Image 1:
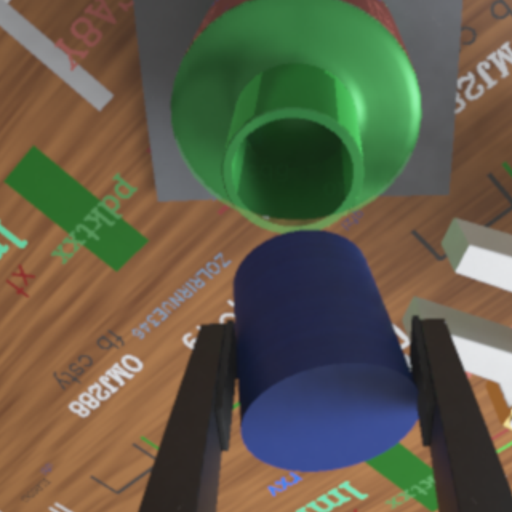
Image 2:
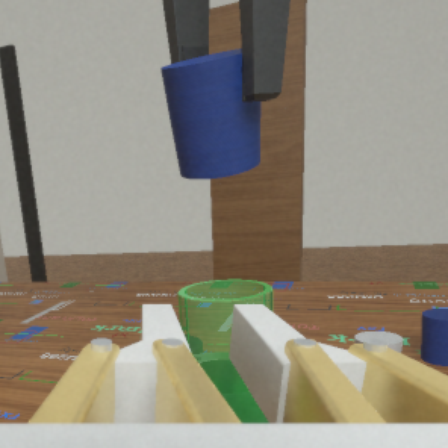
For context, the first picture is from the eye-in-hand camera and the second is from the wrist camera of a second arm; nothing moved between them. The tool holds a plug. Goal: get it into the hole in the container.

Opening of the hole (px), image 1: (292,174)
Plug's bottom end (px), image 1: (301,282)
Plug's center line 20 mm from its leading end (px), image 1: (317,357)
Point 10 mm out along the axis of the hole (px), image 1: (291,192)
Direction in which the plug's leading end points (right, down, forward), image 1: [-0.18, -0.74, 0.65]
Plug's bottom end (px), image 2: (219,167)
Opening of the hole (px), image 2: (224,289)
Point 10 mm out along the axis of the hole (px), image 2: (223,263)
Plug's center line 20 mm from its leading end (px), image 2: (214,106)
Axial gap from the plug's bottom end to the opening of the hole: 44.8 mm
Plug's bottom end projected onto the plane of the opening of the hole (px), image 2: (223,291)
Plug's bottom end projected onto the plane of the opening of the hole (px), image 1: (303,181)

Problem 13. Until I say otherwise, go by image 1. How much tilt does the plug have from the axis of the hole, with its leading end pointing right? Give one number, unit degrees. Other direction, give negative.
-10

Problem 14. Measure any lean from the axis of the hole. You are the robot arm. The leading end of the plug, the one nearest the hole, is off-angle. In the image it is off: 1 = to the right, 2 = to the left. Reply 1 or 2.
2

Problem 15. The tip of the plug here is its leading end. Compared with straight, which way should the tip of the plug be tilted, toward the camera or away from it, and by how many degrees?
Away from the camera, 10°

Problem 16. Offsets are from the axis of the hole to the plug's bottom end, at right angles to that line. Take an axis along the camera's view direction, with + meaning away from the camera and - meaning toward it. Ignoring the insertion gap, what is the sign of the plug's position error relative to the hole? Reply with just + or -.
+

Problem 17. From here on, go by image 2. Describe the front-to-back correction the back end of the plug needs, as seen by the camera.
Leaning away from the camera

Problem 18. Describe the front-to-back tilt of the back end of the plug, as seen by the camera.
Leaning toward the camera
